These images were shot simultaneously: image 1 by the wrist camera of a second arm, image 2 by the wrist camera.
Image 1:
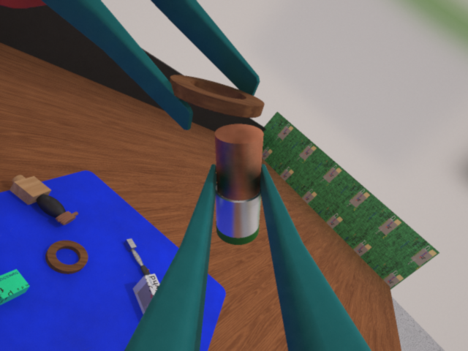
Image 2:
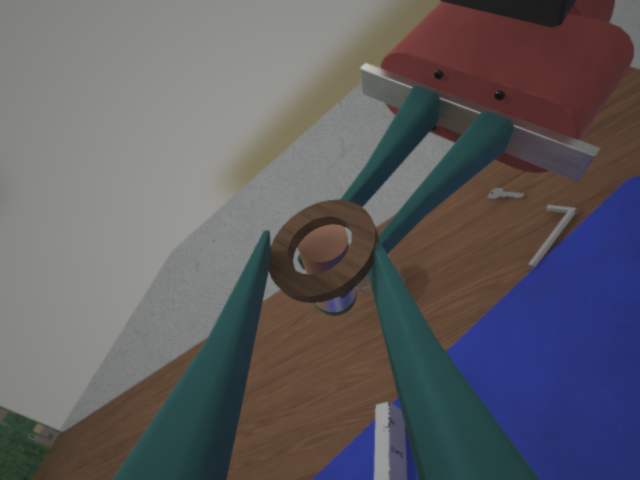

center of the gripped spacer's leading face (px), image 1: (216, 100)
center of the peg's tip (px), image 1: (239, 133)
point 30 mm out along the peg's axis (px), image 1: (240, 60)
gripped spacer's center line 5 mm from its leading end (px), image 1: (218, 89)
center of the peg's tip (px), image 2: (322, 239)
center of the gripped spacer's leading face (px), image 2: (324, 251)
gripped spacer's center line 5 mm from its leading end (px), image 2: (318, 244)
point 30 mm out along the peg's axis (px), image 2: (311, 193)
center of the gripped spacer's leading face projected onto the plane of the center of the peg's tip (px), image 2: (327, 266)
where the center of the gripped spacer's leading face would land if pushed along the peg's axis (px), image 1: (216, 125)

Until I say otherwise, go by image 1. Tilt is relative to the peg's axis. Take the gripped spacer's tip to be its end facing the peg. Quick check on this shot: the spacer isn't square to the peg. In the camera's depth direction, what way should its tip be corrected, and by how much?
Away from the camera, 6°

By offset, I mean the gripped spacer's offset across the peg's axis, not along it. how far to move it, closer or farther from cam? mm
closer, 9 mm

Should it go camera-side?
Yes.

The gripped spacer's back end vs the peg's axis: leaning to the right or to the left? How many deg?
16° right

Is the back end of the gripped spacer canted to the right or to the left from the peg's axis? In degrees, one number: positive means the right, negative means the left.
16
